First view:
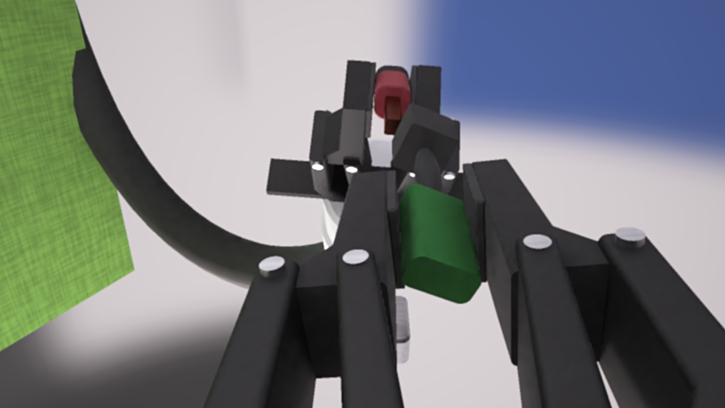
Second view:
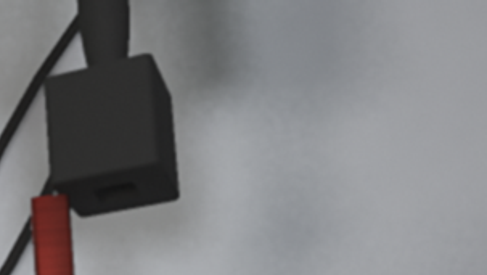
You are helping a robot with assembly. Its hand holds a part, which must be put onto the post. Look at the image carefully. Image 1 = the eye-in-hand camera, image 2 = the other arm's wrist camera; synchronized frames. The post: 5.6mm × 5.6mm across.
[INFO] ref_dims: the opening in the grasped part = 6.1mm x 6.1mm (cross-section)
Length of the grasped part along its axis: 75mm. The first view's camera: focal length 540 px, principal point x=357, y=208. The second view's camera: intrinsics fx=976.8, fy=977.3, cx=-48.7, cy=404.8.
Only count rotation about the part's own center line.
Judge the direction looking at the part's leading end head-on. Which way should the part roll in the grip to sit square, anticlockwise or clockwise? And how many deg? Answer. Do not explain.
Clockwise, 29°
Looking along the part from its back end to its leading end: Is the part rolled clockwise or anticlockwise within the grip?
Clockwise
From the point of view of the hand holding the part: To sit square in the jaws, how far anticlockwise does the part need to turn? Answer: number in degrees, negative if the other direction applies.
29
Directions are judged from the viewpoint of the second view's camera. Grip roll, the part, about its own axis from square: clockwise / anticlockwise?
Anticlockwise
